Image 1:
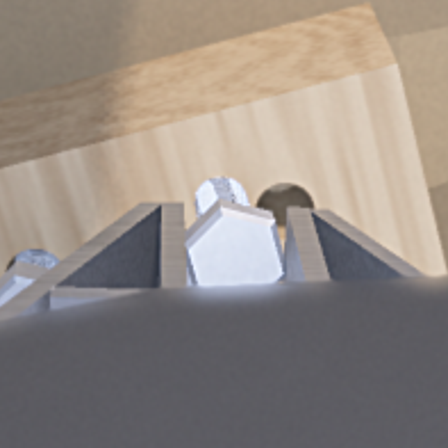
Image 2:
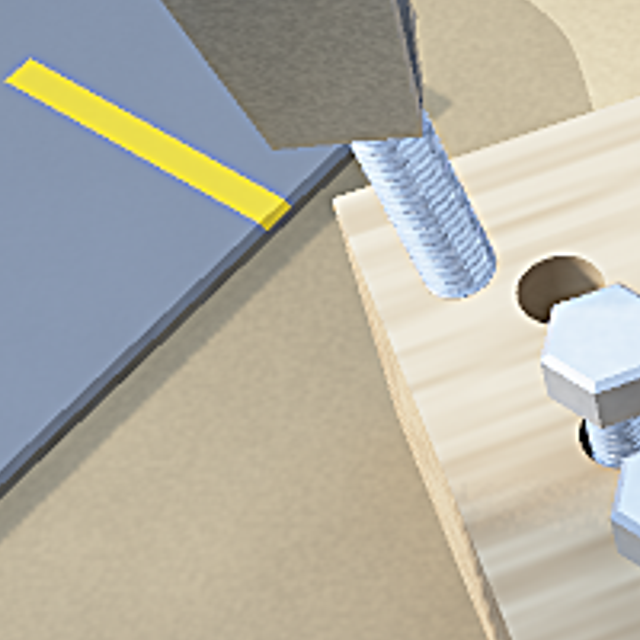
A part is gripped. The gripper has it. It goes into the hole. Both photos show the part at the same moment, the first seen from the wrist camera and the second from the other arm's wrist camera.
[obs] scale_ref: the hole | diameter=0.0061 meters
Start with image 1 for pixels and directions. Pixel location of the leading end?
(220, 201)
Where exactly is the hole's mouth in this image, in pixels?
(285, 211)
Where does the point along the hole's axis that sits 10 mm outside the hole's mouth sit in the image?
(291, 246)
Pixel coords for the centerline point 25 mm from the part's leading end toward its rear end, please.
(235, 259)
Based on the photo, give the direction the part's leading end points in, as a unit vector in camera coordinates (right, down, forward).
[-0.09, -0.20, 0.97]
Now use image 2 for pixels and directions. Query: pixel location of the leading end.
(461, 271)
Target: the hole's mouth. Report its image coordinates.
(560, 289)
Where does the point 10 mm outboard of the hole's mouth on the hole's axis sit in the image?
(540, 197)
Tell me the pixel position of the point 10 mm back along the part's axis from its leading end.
(410, 172)
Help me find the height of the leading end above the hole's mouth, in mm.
12 mm
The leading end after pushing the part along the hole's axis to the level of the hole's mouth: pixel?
(489, 379)
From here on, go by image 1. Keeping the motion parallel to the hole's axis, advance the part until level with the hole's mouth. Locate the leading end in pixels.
(217, 162)
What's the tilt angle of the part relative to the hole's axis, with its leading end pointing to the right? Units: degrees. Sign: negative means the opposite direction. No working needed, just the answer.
-2.3
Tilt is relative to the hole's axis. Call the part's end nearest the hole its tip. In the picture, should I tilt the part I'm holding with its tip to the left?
No
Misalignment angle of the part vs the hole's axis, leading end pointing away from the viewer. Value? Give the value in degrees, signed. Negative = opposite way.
8.7
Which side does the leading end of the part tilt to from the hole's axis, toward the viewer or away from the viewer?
Away
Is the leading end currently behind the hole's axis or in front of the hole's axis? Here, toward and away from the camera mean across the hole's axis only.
In front
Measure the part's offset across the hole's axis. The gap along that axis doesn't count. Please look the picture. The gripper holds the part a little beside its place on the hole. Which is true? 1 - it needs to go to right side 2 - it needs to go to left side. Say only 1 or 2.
1
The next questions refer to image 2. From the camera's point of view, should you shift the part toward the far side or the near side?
The far side
